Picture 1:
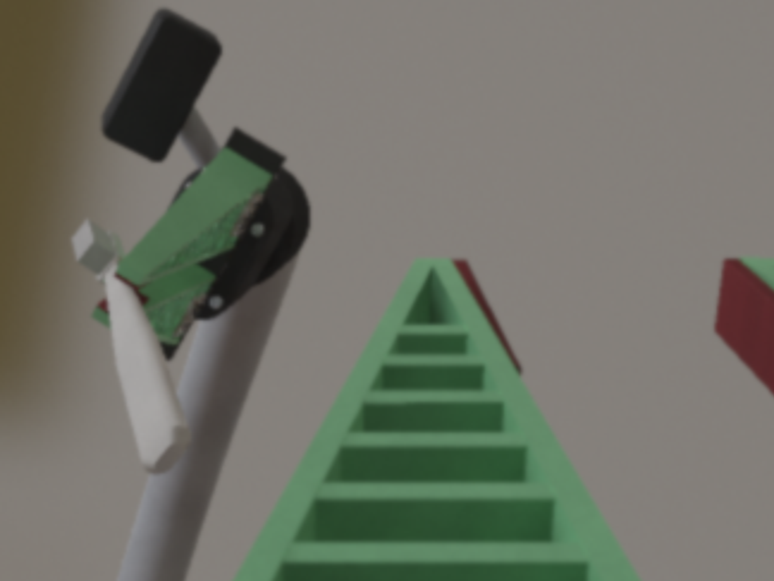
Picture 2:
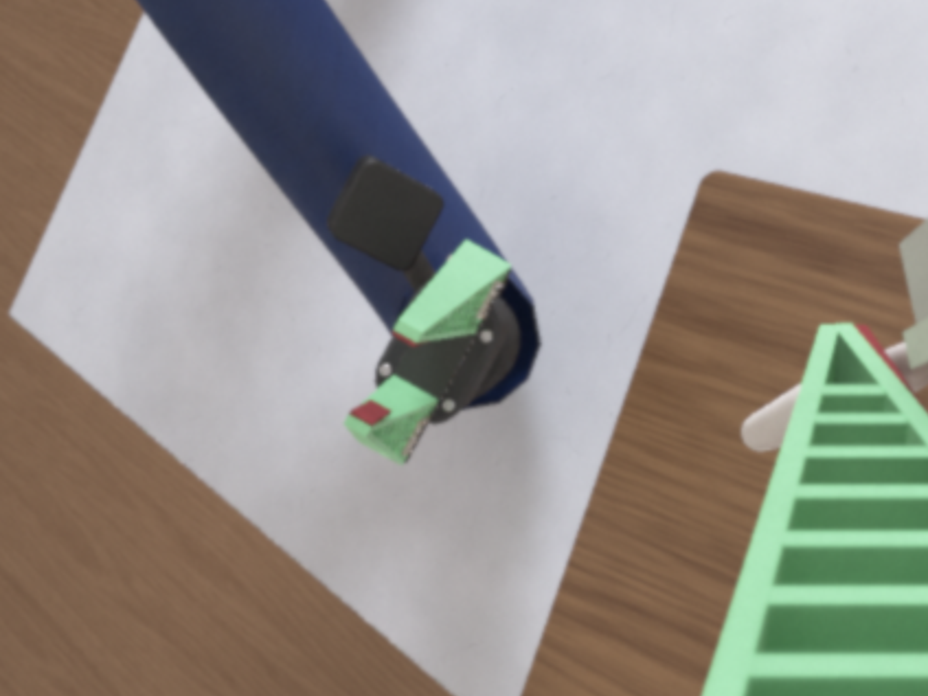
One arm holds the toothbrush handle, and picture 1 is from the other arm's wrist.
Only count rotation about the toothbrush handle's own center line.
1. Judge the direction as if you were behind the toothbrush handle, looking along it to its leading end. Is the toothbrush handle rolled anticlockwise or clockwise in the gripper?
Anticlockwise
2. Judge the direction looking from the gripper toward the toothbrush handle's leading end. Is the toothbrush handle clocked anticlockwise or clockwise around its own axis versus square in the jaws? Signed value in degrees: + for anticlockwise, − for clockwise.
10
